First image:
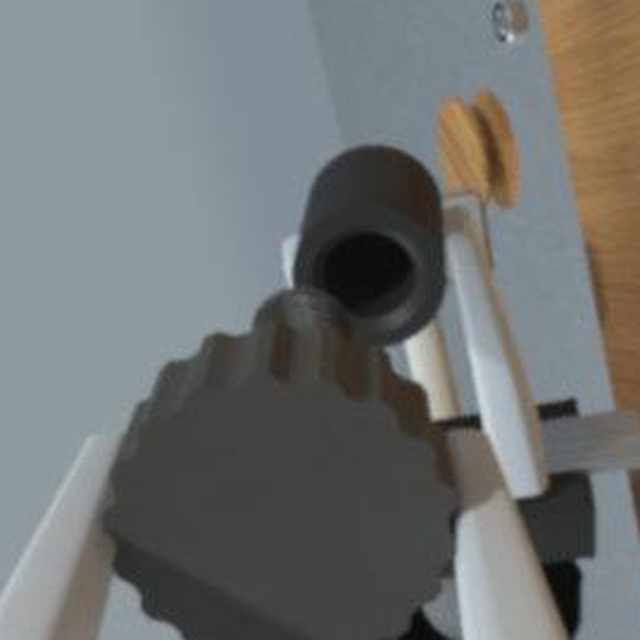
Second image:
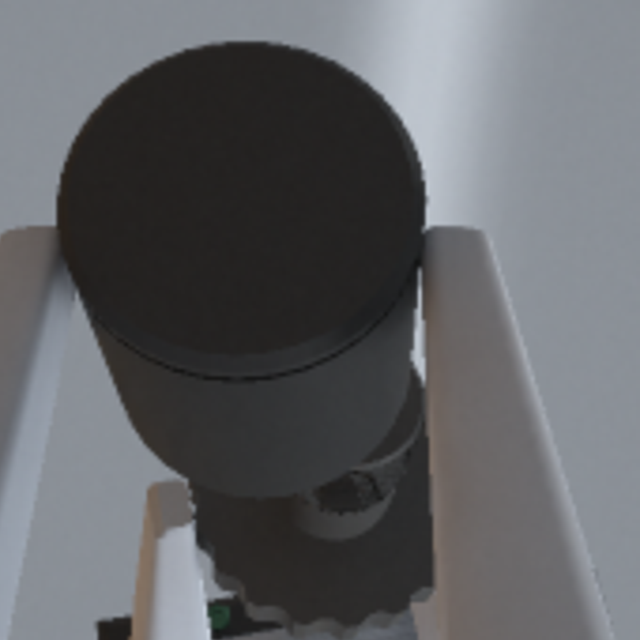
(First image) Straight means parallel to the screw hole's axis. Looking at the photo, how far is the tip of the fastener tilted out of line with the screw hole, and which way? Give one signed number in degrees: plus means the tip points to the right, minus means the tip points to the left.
-2°
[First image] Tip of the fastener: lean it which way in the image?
Right
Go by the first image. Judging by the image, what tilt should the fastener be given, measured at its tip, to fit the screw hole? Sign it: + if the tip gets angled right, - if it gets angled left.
2°
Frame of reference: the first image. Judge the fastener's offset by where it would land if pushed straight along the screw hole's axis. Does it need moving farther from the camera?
Yes.
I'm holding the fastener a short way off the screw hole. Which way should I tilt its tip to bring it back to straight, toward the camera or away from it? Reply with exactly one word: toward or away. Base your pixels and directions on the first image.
toward
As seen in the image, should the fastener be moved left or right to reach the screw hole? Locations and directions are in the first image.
Right
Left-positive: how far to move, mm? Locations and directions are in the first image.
-9.6 mm
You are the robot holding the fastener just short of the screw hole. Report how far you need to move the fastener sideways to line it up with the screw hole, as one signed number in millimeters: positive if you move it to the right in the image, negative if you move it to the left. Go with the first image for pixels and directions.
+9.6 mm
